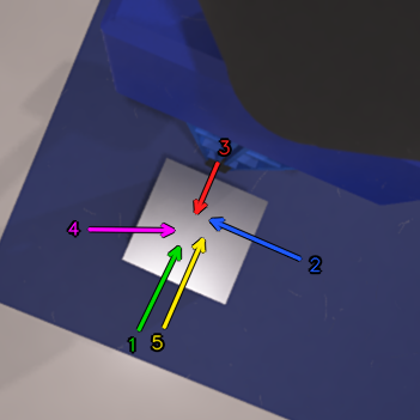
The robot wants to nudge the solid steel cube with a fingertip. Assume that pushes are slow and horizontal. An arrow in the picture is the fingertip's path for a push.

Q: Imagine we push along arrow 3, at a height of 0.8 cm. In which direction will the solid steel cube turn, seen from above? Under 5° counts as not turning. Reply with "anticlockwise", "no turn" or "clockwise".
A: no turn
